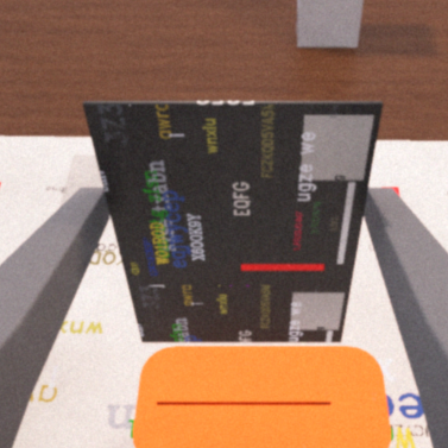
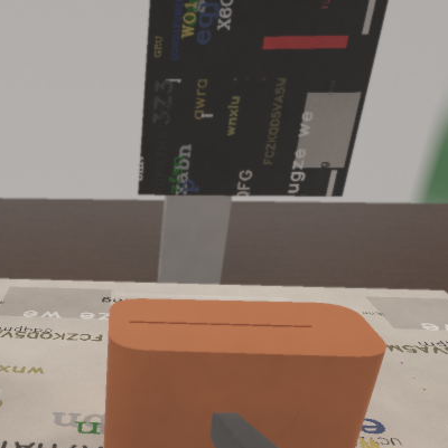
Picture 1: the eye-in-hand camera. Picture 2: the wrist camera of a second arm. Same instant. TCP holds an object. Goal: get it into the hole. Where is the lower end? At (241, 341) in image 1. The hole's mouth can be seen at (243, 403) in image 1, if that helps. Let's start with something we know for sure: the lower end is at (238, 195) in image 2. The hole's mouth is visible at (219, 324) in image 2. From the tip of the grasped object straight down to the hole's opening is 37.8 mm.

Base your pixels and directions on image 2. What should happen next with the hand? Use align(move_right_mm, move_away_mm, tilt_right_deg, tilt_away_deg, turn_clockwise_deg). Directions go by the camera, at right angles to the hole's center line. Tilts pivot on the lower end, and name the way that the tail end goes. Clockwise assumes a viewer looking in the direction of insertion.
align(0.0, -0.1, 0, 0, 0)
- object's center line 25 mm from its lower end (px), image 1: (239, 290)
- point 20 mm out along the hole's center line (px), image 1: (242, 373)
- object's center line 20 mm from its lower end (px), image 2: (250, 114)
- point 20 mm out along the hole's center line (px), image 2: (228, 259)
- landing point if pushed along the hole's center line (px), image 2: (219, 324)
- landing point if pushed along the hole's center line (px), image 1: (243, 403)
